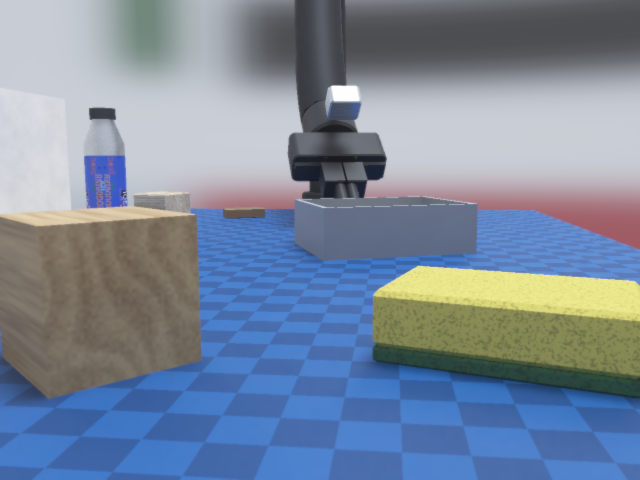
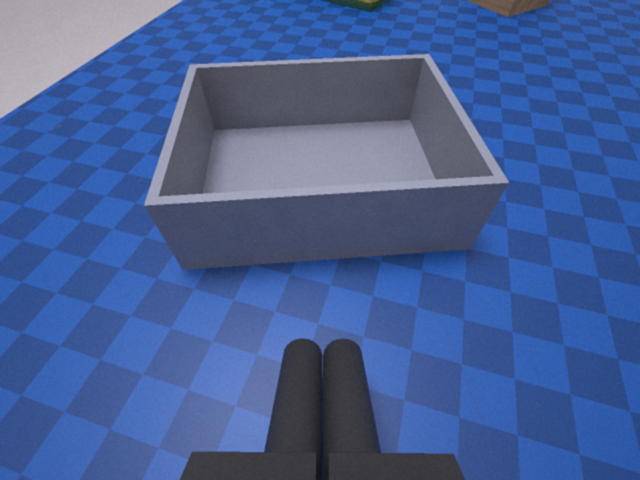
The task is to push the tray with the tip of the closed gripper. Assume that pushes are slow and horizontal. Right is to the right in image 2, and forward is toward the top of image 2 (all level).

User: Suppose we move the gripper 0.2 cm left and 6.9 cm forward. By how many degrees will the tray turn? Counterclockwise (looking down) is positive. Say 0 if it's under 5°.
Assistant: 0

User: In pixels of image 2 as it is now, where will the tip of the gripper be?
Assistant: [316, 206]

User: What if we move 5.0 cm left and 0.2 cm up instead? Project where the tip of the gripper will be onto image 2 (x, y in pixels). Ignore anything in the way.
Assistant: [163, 364]
